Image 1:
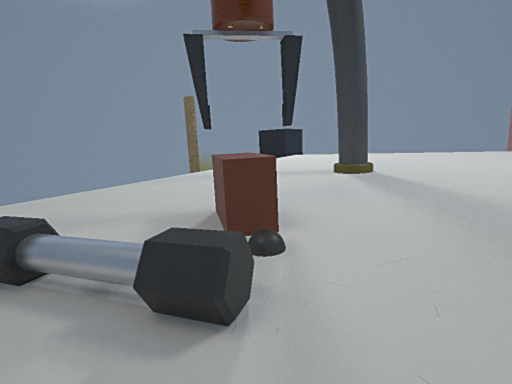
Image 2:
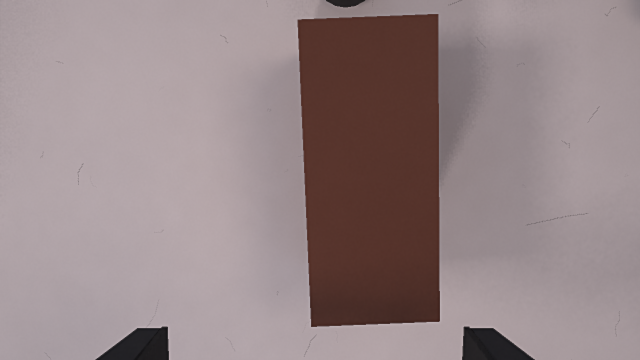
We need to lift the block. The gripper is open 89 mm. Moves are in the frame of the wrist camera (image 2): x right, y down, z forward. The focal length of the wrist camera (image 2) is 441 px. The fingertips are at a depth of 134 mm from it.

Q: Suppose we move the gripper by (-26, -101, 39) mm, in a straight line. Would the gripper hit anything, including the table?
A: Yes.

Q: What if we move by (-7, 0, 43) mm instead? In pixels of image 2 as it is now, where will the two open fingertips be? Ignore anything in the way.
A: (188, 305) and (410, 305)

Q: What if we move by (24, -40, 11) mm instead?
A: (253, 211) and (524, 212)

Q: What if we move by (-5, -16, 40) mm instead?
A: (190, 266) and (416, 266)

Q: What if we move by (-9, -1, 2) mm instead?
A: (142, 340) and (432, 341)
